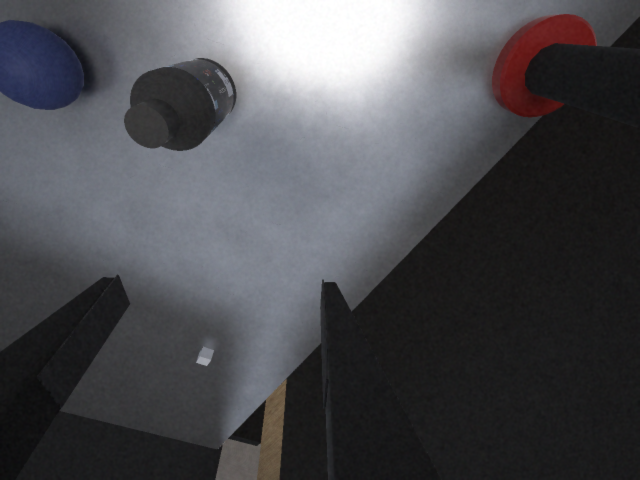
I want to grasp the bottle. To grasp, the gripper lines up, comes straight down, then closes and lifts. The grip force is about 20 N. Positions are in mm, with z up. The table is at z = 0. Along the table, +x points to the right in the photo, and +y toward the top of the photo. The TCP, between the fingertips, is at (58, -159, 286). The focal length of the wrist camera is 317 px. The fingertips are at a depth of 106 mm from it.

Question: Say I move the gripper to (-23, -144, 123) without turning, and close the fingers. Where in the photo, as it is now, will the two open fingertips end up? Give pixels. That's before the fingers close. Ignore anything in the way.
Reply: (116, 122) and (207, 126)

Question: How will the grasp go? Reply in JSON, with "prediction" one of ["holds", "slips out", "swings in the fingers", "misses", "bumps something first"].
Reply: {"prediction": "holds"}

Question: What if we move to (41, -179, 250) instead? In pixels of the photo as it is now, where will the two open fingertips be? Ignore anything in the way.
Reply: (141, 267) and (283, 271)

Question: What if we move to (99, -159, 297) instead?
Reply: (245, 310) and (453, 313)

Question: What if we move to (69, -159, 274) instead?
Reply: (172, 265) and (350, 269)

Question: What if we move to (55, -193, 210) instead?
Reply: (203, 244) and (312, 247)
